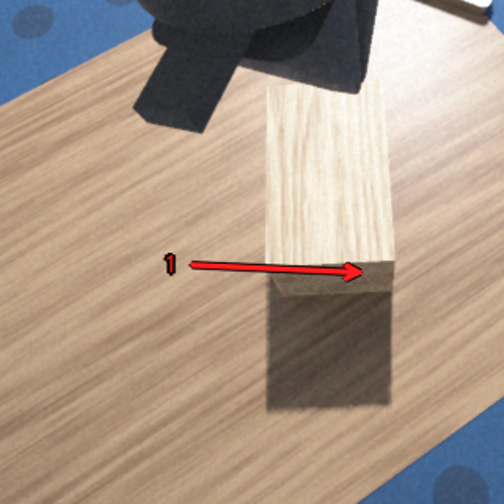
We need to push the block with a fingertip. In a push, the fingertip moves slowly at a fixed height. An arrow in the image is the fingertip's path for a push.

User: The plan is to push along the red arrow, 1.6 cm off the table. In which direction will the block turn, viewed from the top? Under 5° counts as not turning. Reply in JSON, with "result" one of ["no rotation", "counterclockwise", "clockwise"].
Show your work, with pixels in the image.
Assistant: The push goes from (192, 265) to (358, 272).
In the image, it goes mostly right.
The center of mass is at (331, 191). Projected to the push's height, it's at (333, 198).
The push's line passes below the center of mass.
Pushing right, below the center of mass, turns it counterclockwise.
Answer: {"result": "counterclockwise"}
